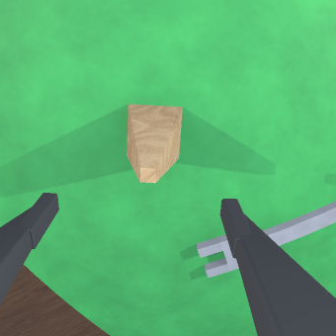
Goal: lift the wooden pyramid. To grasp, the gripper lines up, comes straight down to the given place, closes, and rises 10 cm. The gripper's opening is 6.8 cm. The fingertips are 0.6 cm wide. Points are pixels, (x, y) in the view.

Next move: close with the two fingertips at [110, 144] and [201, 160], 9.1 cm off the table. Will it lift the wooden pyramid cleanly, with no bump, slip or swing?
Yes
